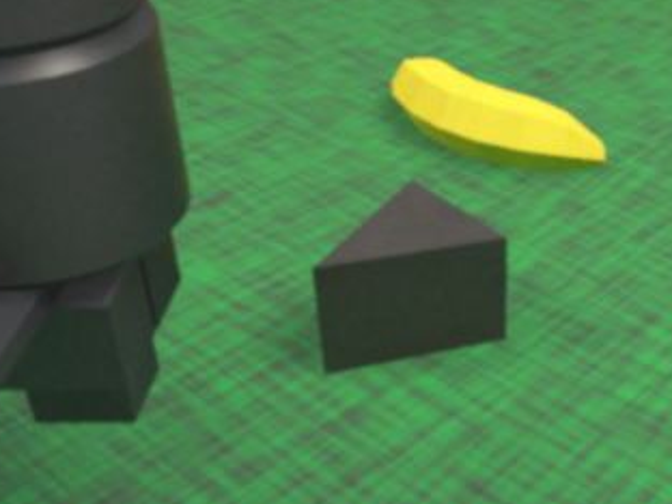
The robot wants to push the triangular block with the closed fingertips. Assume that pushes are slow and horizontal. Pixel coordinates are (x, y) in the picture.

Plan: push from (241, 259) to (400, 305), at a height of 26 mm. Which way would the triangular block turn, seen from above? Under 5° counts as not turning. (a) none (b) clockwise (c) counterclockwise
c
